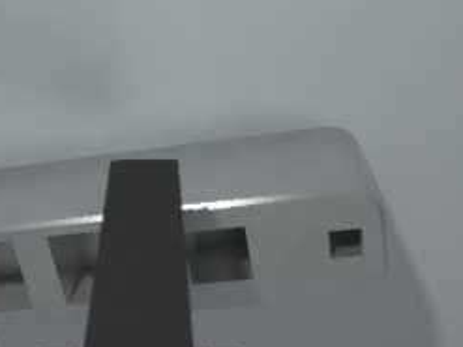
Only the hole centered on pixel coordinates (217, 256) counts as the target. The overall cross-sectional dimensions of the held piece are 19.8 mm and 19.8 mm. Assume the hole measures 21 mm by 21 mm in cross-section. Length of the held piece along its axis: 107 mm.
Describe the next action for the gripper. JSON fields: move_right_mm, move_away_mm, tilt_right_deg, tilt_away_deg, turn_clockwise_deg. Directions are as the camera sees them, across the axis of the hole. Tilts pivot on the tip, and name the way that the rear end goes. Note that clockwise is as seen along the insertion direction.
{"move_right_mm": 25.9, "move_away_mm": 29.5, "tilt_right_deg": -6, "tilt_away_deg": 4, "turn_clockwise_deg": -11}
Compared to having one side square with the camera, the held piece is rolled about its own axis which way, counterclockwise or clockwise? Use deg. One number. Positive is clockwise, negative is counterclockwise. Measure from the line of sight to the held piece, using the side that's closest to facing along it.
-2
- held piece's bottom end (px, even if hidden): (144, 188)
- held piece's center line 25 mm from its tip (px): (143, 230)
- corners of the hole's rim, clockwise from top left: (181, 233), (244, 226), (253, 279), (192, 284)
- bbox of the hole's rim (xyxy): [181, 226, 253, 284]
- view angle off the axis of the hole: 35°
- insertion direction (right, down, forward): [0.10, -0.40, 0.91]
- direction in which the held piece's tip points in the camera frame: [-0.02, -0.36, 0.93]
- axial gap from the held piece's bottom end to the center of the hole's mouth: 13.2 mm
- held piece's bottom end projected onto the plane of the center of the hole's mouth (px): (150, 167)
